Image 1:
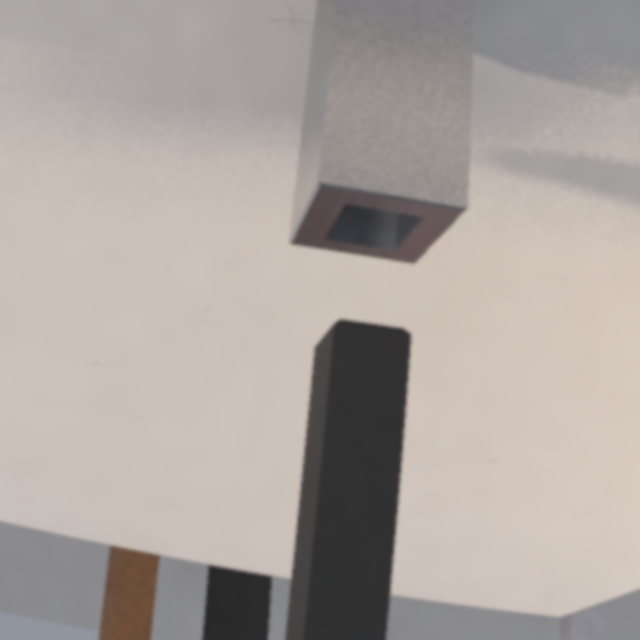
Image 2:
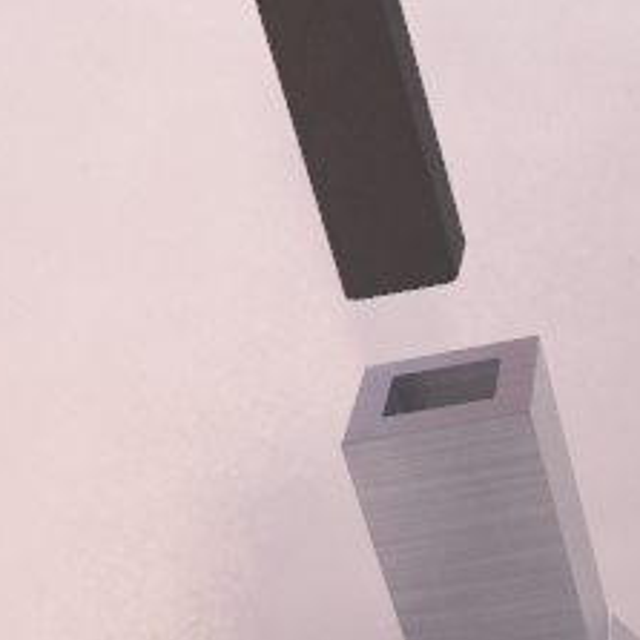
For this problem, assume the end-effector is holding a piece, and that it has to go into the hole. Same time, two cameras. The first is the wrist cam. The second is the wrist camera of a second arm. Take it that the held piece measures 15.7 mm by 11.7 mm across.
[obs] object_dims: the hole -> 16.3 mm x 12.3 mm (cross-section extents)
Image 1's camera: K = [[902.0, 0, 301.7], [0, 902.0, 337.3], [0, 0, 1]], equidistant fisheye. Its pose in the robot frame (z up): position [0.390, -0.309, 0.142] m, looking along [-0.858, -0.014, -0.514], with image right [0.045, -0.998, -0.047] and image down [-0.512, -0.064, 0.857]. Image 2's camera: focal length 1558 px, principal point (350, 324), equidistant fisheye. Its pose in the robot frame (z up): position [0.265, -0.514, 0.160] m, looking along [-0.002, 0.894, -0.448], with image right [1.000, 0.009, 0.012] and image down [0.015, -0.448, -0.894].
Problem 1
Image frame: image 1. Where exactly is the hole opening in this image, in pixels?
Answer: (371, 228)

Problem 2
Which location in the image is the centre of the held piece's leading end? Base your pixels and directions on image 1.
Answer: (361, 334)

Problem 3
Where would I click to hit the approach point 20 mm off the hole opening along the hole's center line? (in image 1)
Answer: (361, 350)

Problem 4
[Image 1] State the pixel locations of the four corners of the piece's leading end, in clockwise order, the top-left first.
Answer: (340, 318), (403, 327), (380, 348), (322, 340)

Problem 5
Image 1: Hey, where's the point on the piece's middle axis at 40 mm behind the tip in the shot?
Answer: (337, 596)

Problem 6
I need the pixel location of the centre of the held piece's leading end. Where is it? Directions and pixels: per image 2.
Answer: (408, 277)

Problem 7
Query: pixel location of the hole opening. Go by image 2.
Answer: (442, 386)

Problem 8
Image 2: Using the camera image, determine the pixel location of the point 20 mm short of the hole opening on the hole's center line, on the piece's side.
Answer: (405, 260)

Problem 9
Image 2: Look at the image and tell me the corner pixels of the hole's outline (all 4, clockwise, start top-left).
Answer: (392, 376), (501, 356), (494, 397), (381, 417)

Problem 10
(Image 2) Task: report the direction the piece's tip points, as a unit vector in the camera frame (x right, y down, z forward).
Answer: [0.27, 0.88, 0.39]

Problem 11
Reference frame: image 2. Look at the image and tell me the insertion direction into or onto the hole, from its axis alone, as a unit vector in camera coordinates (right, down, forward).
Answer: [0.27, 0.88, 0.39]

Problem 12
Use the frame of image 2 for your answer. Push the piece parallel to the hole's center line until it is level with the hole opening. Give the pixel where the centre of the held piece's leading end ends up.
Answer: (440, 386)

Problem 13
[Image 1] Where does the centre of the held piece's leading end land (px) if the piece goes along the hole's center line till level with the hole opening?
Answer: (370, 229)

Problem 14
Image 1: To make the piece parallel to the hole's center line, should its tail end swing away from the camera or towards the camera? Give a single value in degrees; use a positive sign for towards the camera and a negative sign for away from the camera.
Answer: -0.4

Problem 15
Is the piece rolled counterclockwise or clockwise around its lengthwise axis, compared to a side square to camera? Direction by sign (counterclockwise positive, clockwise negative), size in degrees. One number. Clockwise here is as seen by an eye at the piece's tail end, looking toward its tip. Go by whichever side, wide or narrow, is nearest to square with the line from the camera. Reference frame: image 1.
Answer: -12.2

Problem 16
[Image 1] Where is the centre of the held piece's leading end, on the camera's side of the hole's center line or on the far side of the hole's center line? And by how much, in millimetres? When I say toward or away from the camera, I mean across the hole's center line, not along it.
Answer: Far side, 0.2 mm

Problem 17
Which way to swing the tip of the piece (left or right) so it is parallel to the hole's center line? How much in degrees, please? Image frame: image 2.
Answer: Right, 0.4 degrees
